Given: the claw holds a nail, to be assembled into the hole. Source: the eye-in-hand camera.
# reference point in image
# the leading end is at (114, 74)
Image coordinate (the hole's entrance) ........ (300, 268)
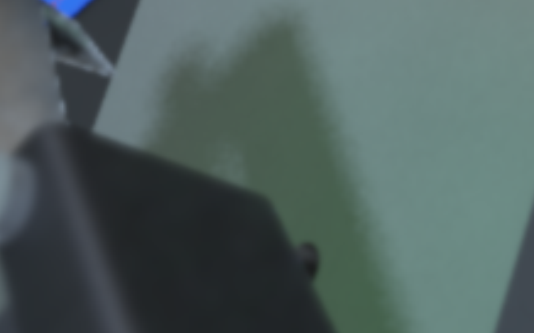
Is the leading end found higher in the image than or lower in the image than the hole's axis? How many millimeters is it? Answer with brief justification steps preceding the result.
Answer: Leading end at (114, 74), hole at (300, 268)
Gap along the axis ≈ 25.9 mm
Pushed straight in, it lands at (338, 181)
Its miss has a component of 95.2 px up in the image
Scale that way ≈ 10.61 px/mm
Offset = 95.2 / 10.61 = 9.0 mm
Final answer: 9.0 mm higher
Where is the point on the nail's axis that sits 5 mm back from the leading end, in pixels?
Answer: (71, 45)
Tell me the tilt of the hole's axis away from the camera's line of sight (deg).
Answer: 55
